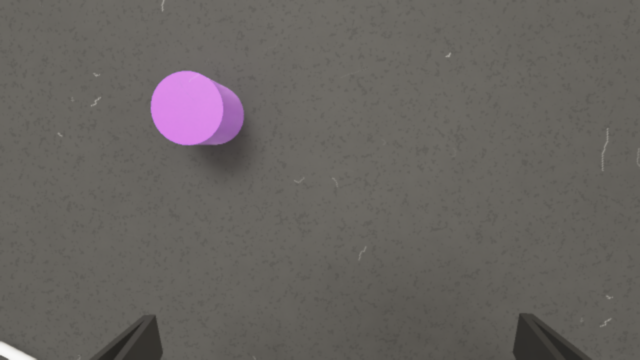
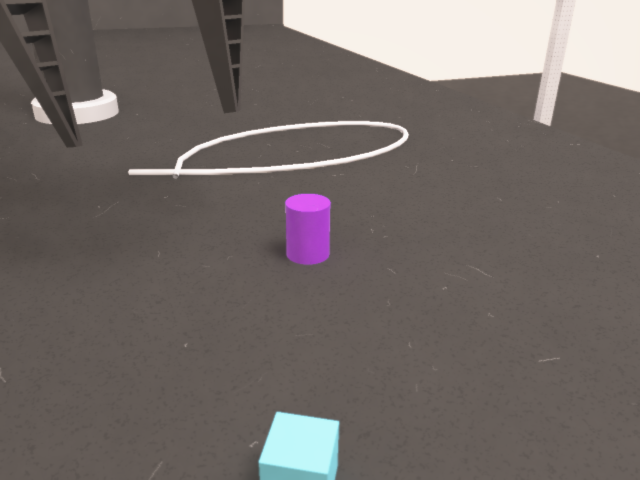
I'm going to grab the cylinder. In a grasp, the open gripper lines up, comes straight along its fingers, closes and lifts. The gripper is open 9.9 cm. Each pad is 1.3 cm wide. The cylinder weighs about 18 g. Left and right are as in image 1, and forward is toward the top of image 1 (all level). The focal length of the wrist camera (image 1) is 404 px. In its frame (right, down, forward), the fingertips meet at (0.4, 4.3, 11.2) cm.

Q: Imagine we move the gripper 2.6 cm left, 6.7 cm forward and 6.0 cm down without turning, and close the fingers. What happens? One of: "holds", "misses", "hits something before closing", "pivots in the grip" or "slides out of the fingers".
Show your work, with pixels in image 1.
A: Open fingertips: (153, 111) and (391, 106)
Their height above the table: 1.8 cm
Way in: clear.
The fingers overlap it by 2.0 cm from their tips.
Width at the pads: 2.6 cm
Once gripped, the pads press on it head-on.
Weight: about 18 g
Center of mass: (202, 111)
The pads can hold that.
Answer: holds

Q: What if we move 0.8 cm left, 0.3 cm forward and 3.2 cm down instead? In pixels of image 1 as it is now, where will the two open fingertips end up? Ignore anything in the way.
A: (173, 285) and (451, 284)

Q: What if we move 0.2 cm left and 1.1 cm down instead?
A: (168, 317) and (492, 316)

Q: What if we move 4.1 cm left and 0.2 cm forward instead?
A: (16, 324) and (365, 323)

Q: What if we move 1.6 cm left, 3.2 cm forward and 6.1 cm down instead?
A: (180, 194) and (413, 191)
